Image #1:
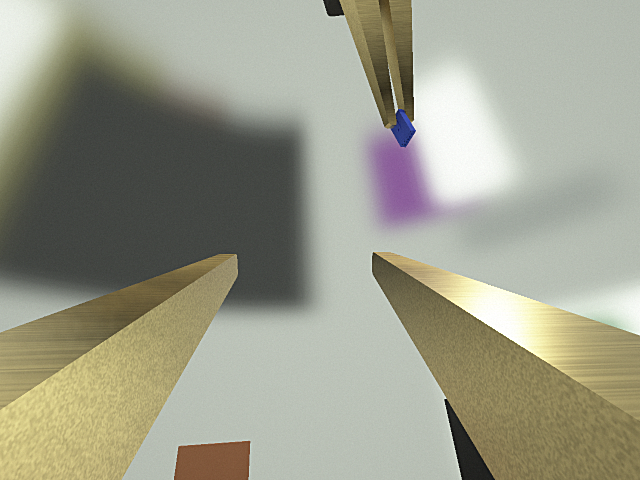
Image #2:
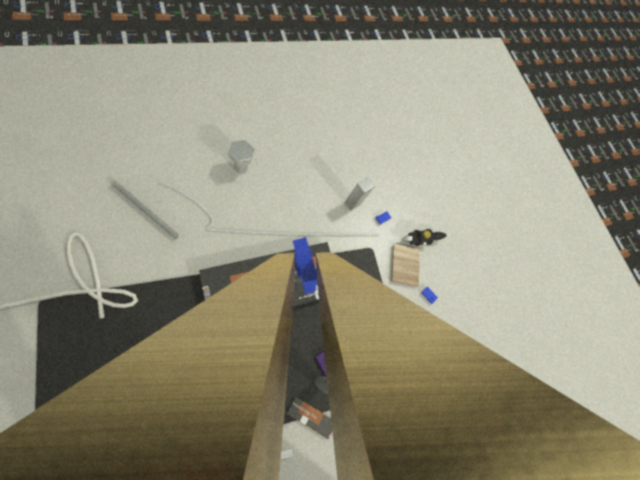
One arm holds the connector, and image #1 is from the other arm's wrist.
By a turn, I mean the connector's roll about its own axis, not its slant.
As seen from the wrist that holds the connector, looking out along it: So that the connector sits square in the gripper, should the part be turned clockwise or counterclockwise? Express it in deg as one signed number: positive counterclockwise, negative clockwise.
-15
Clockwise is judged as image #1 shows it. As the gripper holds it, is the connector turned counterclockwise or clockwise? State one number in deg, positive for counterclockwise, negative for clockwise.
-15
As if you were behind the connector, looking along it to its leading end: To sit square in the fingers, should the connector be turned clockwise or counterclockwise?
Clockwise
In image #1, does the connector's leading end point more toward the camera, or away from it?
Toward
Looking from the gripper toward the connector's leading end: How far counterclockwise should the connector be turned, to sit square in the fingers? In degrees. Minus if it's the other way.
-15
